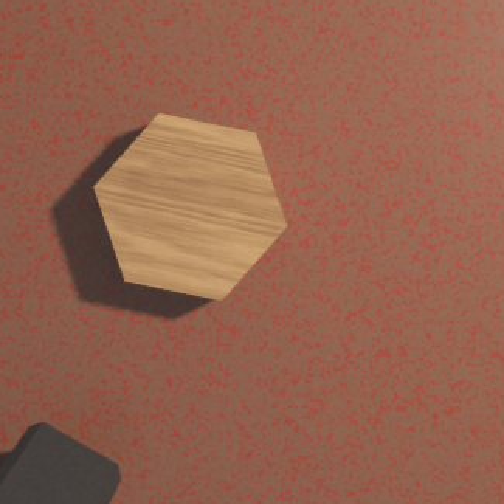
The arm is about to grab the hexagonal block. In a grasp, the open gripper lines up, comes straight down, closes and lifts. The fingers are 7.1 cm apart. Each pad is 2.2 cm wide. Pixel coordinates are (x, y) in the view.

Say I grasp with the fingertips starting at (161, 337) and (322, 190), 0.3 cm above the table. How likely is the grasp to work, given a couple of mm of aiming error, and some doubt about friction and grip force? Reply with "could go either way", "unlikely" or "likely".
could go either way
